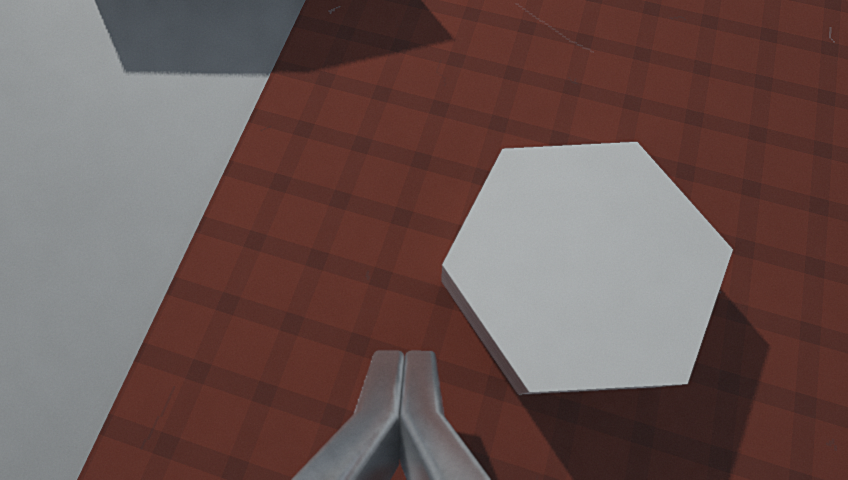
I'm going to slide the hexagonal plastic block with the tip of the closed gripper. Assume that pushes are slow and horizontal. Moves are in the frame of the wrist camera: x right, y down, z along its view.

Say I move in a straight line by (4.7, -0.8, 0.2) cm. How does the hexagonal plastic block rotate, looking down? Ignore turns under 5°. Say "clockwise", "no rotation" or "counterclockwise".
counterclockwise

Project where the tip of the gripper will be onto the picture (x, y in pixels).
(568, 350)

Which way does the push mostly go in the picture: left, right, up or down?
right

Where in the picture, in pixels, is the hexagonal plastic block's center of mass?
(578, 266)

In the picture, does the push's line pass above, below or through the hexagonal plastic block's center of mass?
Below it

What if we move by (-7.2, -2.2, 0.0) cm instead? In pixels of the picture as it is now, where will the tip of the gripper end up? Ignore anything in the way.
(154, 301)

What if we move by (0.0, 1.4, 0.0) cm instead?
(405, 427)

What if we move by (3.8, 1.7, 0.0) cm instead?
(537, 438)
